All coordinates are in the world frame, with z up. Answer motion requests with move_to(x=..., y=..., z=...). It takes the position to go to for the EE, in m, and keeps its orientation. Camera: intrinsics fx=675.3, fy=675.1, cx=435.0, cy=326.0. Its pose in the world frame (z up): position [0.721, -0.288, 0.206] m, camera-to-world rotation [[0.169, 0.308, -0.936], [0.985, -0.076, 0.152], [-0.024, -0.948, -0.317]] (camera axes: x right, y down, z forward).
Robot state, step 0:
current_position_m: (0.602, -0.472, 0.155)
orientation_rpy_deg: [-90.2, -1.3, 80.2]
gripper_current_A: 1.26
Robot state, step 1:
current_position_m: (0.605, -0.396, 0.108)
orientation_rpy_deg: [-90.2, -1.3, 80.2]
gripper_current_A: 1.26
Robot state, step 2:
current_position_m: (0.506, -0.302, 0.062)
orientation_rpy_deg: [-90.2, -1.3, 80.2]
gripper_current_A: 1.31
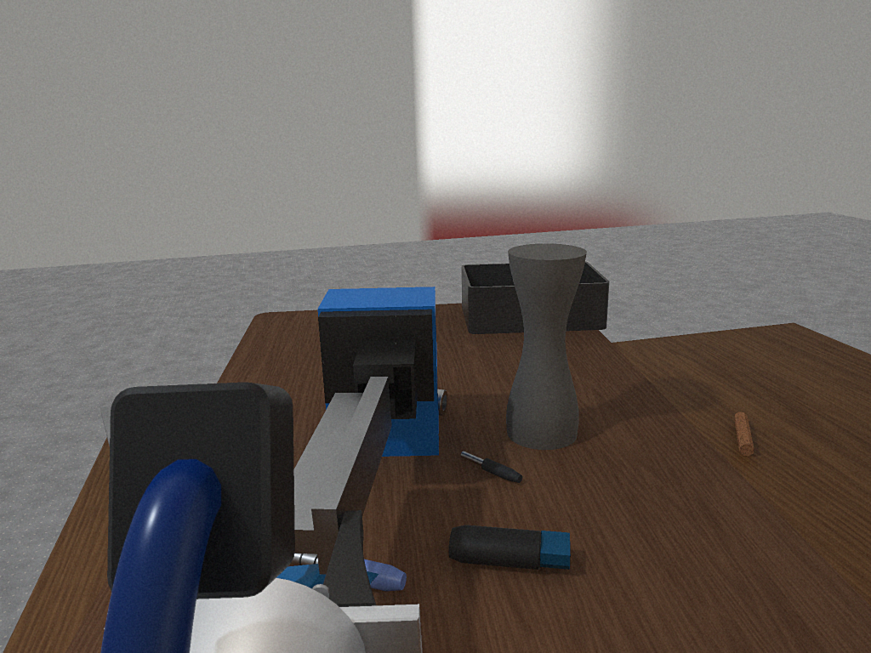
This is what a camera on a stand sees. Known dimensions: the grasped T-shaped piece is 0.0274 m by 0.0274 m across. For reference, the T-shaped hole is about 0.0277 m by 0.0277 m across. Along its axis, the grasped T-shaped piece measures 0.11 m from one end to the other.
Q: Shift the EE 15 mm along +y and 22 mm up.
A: move_to(x=0.506, y=-0.287, z=0.084)

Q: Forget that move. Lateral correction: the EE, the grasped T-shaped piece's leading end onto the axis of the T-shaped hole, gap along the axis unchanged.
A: move_to(x=0.508, y=-0.292, z=0.062)

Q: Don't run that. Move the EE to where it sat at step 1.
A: move_to(x=0.605, y=-0.396, z=0.108)
